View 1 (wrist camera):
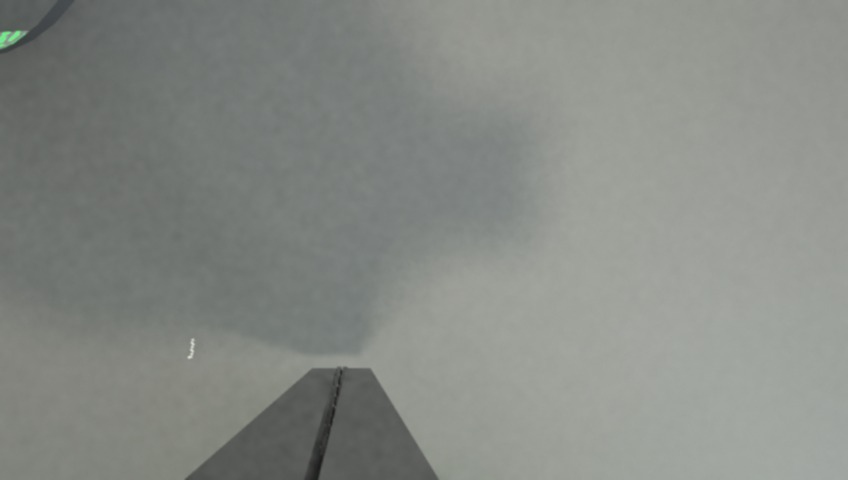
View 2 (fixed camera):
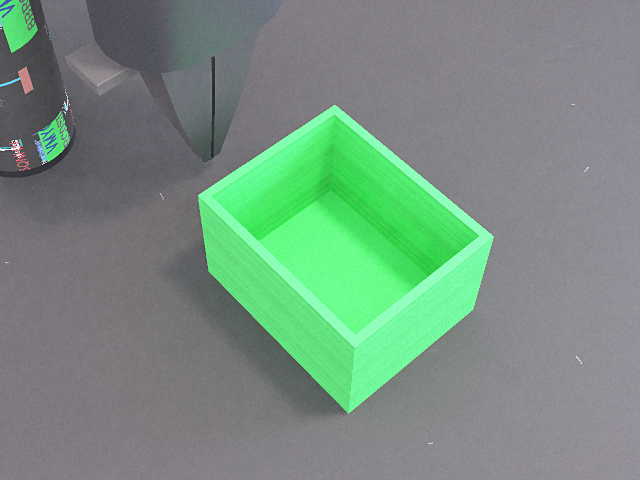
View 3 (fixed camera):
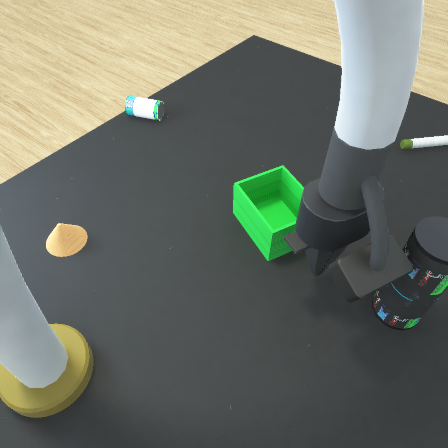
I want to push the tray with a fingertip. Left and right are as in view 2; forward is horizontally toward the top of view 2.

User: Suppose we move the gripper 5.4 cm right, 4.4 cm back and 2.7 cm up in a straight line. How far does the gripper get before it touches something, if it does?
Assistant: About 4.3 cm
